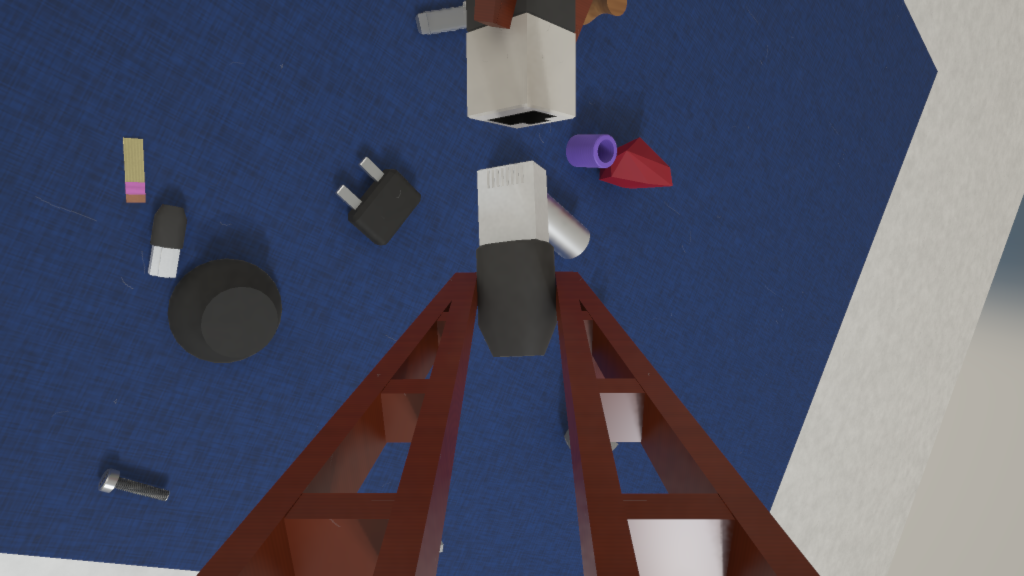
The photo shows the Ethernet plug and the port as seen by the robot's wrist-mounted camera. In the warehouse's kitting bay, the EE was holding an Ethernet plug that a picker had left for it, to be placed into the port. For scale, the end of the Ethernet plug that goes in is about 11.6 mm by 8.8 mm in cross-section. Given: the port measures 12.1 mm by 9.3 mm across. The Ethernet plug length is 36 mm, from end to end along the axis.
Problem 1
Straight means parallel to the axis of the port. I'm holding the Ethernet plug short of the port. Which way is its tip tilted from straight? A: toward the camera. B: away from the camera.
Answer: B

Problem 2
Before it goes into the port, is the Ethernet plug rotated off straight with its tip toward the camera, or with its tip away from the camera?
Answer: It's rotated with its tip away from the camera.

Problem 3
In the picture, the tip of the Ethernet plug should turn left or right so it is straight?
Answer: right

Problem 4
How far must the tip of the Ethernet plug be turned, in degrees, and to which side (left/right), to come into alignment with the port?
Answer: 2 degrees, right

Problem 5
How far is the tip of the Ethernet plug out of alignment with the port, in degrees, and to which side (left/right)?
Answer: 2 degrees, left

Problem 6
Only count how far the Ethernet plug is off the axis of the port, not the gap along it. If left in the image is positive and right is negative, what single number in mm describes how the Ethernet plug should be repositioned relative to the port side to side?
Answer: -2.0 mm
